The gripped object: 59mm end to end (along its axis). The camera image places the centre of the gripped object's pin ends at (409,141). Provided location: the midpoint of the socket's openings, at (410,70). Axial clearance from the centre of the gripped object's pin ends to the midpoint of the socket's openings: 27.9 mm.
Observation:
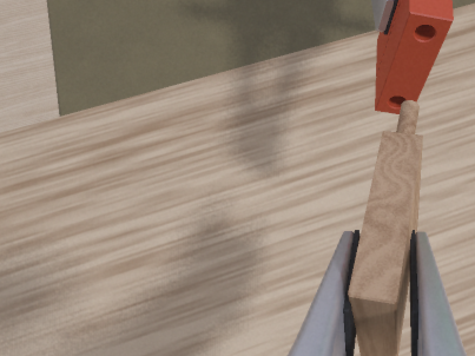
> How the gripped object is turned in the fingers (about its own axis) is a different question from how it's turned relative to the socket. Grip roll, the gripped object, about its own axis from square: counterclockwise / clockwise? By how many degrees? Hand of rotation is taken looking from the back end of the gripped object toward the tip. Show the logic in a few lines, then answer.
Across its tip, its midline runs from (401,141) to (417,142)
Square in the fingers, that would run from (401,141) to (417,142)
So it's rolled about 0°
Answer: 0 deg
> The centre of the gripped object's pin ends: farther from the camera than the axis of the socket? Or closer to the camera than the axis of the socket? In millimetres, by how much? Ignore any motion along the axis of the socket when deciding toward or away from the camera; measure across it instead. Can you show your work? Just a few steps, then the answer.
Tip at (409,141), socket at (410,70)
Gap along the axis ≈ 27.9 mm
Pushed straight in, it lands at (408,72)
Its miss has a component of 1.5 px farther from the camera
Scale that way ≈ 2.18 px/mm
Offset = 1.5 / 2.18 = 0.7 mm
Answer: farther, 0.7 mm
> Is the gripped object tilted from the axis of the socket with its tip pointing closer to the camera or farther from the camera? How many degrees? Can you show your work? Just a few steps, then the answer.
If it were straight, the gripped object would be seen about 54° from end-on
It's seen about 52° from end-on
Its back end leans 54 - 52 = 2° closer to the camera, so its tip points farther from the camera
Answer: farther, 2 deg
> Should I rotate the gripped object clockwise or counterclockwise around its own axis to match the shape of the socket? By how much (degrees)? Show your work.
Across its tip, its midline runs from (401,141) to (417,142)
Matched to the socket, that would run from (401,139) to (417,144)
So it's rolled about 15° counterclockwise
Answer: clockwise, 15 deg
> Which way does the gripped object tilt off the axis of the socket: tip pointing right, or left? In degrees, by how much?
right, 8 deg
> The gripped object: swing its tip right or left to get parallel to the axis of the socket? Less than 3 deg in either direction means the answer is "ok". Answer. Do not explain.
left
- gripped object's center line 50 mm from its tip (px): (381,301)
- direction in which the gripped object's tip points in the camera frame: [0.20, -0.82, 0.54]
